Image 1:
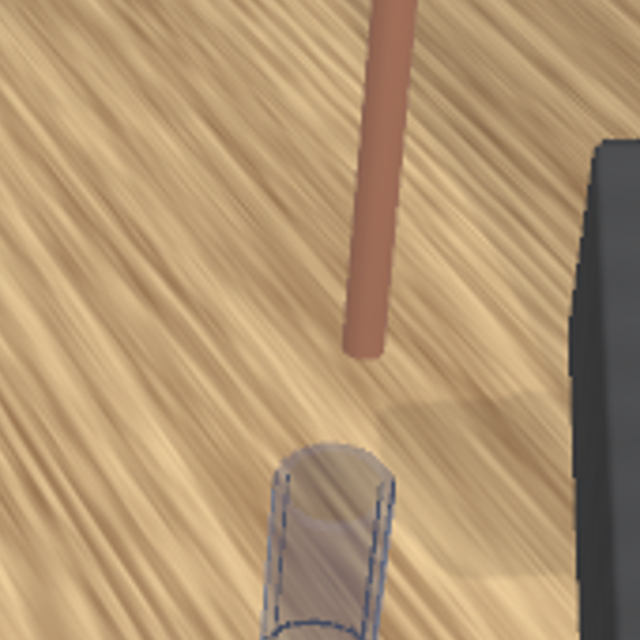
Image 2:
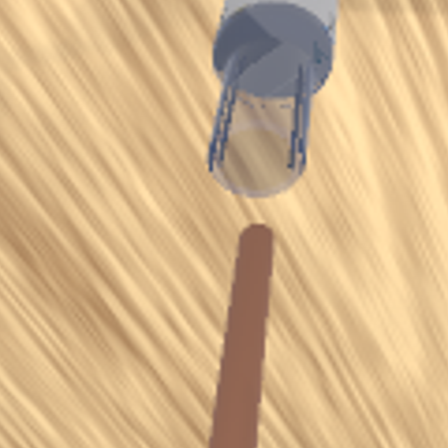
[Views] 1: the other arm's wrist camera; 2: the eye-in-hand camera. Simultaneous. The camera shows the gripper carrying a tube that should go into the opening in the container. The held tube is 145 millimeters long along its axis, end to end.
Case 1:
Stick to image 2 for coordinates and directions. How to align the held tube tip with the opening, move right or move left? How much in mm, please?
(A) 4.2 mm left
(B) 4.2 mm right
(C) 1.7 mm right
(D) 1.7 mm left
D
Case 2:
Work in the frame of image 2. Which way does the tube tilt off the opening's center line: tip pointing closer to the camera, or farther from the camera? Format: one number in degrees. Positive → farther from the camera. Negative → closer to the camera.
11
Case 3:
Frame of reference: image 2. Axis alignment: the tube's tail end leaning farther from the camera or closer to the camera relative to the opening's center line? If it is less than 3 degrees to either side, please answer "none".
Closer
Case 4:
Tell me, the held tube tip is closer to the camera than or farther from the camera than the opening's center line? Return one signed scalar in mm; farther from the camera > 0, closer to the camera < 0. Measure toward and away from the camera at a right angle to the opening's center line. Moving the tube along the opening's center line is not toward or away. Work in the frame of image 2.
0.1
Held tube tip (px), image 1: [363, 348]
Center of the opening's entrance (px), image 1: [334, 486]
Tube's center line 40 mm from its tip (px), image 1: [391, 30]
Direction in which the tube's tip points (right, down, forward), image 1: [-0.09, 0.91, 0.40]
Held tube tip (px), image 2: [257, 239]
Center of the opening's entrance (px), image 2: [256, 159]
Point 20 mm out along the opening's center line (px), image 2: [246, 227]
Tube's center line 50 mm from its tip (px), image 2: [236, 415]
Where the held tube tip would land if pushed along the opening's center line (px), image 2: [267, 161]
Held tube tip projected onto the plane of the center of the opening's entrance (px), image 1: [348, 487]
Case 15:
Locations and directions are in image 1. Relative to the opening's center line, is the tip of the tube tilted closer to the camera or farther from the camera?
Closer
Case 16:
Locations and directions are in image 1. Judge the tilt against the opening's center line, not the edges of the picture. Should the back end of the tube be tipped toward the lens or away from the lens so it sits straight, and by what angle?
Toward the lens, 11°
